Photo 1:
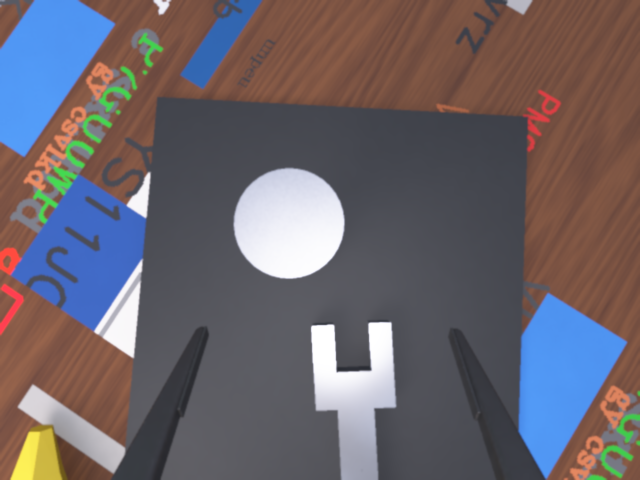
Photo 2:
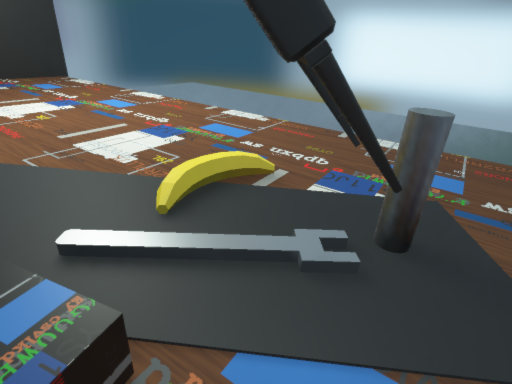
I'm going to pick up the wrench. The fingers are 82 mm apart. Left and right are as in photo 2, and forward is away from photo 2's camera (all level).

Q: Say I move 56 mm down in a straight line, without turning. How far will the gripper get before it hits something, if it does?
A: All the way
